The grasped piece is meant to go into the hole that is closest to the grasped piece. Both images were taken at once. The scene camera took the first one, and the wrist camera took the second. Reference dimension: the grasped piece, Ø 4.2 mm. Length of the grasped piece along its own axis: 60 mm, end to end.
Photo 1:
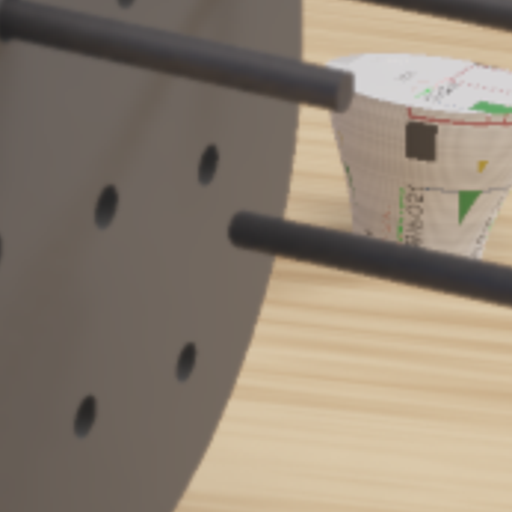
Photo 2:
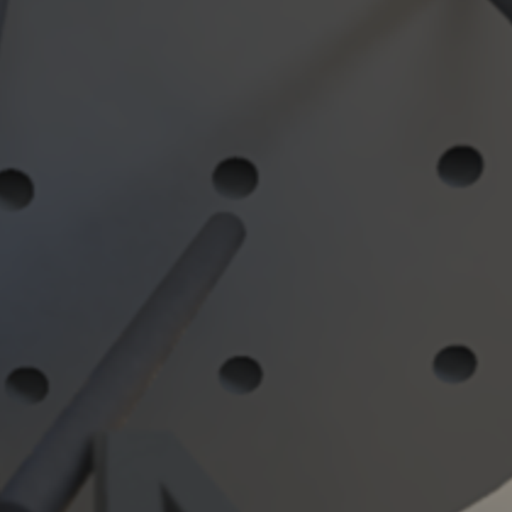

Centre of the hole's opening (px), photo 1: (106, 207)
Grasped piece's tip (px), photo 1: (241, 229)
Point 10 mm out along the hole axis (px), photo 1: (183, 226)
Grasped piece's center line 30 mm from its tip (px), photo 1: (451, 274)
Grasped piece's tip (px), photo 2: (225, 231)
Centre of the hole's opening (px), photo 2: (235, 178)
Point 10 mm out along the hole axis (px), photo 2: (244, 215)
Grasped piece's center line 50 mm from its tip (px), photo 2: (65, 457)
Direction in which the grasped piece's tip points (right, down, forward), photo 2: [0.31, -0.20, 0.93]
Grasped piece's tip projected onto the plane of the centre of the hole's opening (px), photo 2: (210, 161)
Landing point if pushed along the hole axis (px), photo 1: (96, 192)
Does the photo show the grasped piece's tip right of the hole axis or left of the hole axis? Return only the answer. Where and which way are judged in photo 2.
Left
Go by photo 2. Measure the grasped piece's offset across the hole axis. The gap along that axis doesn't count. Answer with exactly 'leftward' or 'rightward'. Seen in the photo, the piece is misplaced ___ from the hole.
leftward
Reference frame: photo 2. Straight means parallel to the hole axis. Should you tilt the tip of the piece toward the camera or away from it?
toward
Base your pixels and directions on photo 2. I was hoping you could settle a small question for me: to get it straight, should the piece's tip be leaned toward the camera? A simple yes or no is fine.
Yes
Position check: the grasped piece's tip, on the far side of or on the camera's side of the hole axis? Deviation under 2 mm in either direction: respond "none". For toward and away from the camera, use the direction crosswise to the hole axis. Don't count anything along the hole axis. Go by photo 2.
Camera's side
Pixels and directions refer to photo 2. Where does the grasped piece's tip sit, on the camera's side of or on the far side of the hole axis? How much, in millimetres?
Camera's side, 2.7 mm
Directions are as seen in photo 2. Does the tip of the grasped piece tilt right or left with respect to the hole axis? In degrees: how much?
Right, 16°
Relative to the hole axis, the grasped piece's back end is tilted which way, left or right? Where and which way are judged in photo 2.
Left
